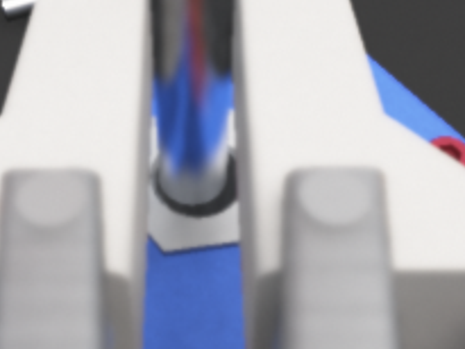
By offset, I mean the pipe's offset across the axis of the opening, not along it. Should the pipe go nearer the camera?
No
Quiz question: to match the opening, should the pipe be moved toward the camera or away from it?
Away from it
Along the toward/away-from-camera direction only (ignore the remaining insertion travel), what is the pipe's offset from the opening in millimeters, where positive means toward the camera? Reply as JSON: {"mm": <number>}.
{"mm": 0.6}
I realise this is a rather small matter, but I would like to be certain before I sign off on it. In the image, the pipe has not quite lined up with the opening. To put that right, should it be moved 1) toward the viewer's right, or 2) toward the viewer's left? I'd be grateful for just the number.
1
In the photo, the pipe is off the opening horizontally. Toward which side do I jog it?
The right side
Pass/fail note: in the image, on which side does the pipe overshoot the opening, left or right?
Left
